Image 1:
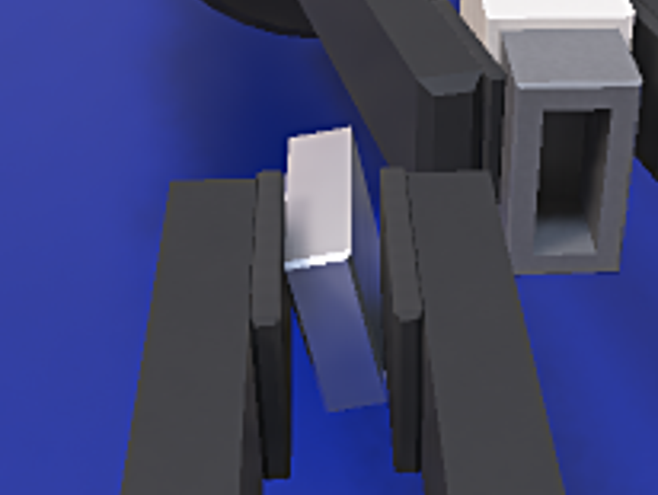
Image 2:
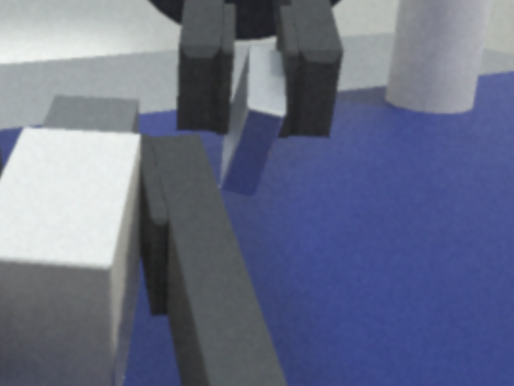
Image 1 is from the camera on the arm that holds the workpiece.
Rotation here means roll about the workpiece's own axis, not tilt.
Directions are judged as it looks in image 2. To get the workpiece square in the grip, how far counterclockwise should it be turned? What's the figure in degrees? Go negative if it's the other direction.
11
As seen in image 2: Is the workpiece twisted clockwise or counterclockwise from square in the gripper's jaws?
Clockwise
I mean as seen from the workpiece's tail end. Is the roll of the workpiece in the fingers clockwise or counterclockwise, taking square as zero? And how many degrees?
Counterclockwise, 11°
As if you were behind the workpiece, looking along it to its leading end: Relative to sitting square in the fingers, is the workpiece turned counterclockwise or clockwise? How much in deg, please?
Counterclockwise, 11°
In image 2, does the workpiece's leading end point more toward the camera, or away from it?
Toward
